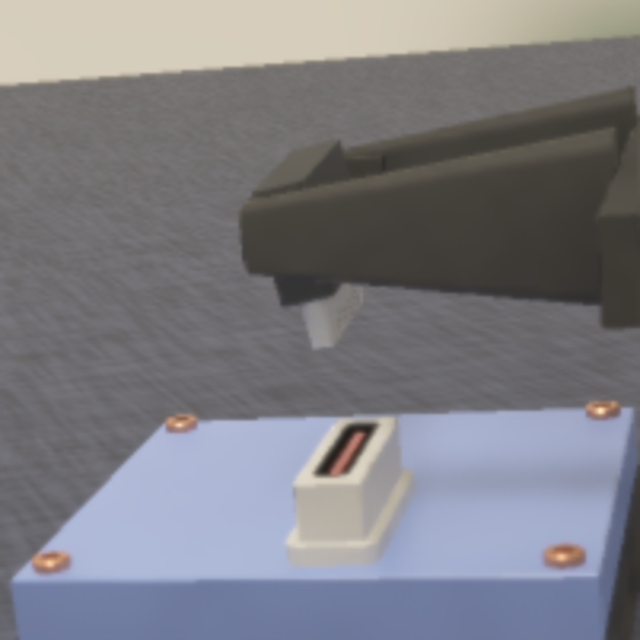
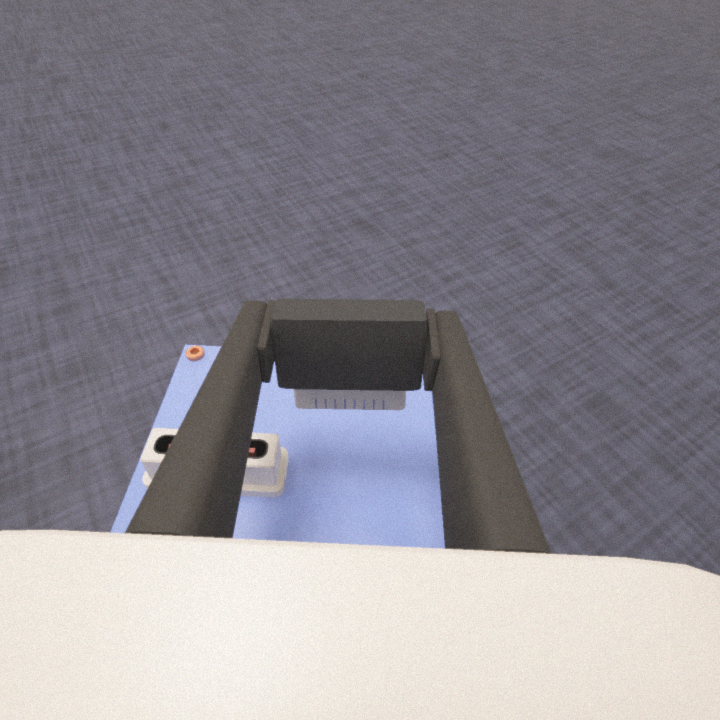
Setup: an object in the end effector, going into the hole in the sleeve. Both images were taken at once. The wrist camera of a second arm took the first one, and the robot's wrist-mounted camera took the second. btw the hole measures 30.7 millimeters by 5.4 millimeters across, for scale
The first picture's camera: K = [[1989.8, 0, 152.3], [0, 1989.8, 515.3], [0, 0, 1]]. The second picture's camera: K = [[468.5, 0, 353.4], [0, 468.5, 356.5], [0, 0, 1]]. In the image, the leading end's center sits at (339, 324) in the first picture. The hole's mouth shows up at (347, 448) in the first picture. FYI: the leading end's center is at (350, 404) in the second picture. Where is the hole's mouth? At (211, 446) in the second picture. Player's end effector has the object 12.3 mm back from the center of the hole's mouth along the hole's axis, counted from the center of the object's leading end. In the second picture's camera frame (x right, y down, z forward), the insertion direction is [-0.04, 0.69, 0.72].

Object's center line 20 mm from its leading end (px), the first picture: (311, 219)
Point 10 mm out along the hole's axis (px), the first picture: (342, 390)
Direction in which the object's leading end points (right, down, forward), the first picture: [0.28, 0.91, 0.30]
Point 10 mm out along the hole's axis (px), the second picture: (204, 425)
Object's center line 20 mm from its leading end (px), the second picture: (349, 344)
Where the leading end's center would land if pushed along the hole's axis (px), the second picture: (348, 430)
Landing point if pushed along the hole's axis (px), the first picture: (344, 389)
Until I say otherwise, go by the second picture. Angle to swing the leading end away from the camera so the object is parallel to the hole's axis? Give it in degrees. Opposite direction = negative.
10
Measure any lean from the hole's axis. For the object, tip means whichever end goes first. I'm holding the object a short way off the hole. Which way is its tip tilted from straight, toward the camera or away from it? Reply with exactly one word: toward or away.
toward
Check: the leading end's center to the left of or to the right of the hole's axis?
Right
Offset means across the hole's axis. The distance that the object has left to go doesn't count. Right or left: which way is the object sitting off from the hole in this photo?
right
